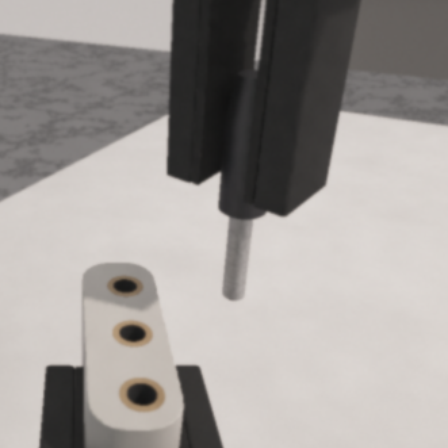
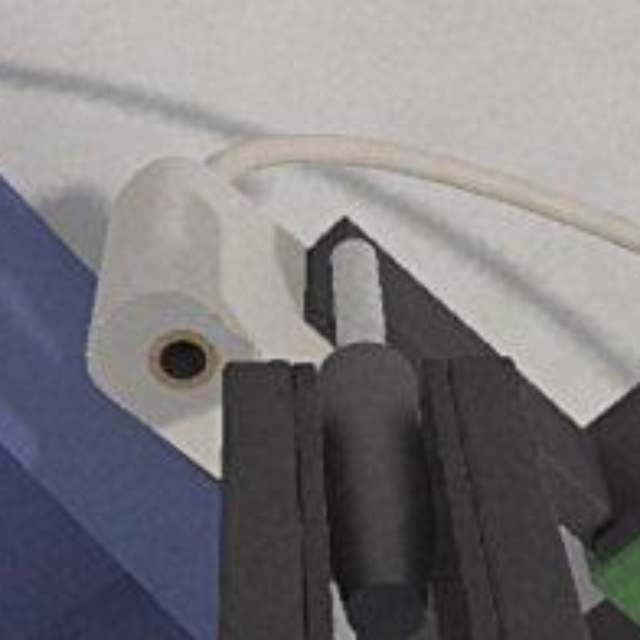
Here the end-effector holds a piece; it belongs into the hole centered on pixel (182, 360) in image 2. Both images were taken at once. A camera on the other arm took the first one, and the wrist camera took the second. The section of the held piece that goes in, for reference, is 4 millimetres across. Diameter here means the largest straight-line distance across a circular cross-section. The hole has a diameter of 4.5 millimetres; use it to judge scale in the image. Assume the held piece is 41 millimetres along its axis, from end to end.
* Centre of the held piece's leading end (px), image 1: x=232, y=296
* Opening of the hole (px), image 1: x=125, y=286
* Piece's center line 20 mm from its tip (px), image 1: x=243, y=197
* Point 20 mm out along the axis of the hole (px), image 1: x=129, y=188
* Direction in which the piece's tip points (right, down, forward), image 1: [0.03, 0.89, 0.45]
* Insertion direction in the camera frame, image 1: [0.00, 0.89, 0.45]
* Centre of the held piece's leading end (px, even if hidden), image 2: x=353, y=254
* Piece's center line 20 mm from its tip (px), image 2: x=366, y=399
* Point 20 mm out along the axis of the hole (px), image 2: x=171, y=511
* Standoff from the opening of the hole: 0.2 mm
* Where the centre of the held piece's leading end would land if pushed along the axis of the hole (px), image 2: x=353, y=253
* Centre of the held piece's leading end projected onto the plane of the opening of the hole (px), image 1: x=232, y=297
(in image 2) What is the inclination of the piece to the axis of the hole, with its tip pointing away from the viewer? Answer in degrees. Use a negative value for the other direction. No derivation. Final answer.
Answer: -2
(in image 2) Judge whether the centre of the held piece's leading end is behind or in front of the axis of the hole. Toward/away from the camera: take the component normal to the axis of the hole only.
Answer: In front
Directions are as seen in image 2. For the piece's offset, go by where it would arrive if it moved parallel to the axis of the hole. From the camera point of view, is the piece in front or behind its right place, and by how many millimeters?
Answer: In front, 11.1 mm
